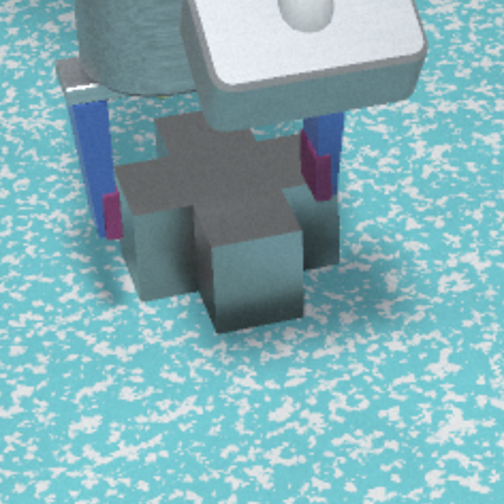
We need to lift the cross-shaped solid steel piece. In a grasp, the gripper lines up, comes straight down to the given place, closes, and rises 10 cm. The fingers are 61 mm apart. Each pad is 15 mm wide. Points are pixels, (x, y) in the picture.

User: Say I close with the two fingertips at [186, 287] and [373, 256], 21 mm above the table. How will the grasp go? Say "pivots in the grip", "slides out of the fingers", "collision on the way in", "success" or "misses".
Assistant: pivots in the grip
